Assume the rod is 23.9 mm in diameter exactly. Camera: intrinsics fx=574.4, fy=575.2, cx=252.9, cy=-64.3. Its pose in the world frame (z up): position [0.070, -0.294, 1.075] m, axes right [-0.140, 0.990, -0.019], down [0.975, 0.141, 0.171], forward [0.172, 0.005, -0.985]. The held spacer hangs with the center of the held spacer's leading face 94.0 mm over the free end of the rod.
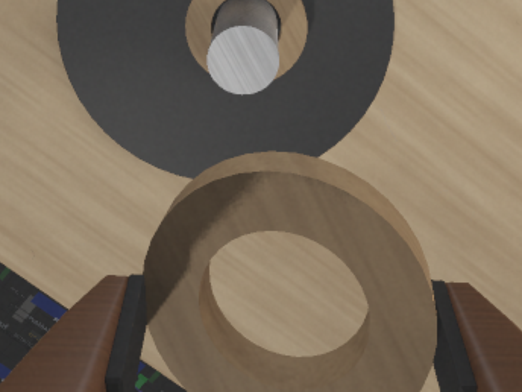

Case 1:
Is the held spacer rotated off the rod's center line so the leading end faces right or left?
Right
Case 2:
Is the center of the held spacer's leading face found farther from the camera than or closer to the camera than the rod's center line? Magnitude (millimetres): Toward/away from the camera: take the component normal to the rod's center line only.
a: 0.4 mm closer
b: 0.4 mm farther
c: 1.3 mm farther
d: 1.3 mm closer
c
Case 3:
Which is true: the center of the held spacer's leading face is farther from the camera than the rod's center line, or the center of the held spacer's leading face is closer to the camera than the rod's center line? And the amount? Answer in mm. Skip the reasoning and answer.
1.3 mm farther
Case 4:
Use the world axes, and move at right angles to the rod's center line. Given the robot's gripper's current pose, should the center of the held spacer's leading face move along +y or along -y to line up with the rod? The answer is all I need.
-y
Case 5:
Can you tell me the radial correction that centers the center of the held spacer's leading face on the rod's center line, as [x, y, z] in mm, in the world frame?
[0.1, -11.1, 0.0]
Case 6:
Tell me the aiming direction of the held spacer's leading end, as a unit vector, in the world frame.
[0.02, 0.18, -0.98]
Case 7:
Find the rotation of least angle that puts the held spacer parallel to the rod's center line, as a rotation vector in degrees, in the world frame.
[-11, 1, 0]
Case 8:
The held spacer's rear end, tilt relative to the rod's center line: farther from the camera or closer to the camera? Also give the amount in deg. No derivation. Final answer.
2° closer
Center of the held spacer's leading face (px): (287, 282)
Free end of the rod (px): (243, 60)
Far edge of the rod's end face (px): (242, 94)
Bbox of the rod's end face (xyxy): [207, 26, 279, 94]
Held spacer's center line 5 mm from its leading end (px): (283, 304)
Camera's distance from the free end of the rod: 19.4 cm
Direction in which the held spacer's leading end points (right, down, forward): [0.20, -0.13, 0.97]
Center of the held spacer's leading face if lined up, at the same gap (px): (222, 274)
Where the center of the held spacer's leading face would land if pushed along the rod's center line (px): (276, 65)
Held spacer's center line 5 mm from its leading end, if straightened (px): (288, 306)
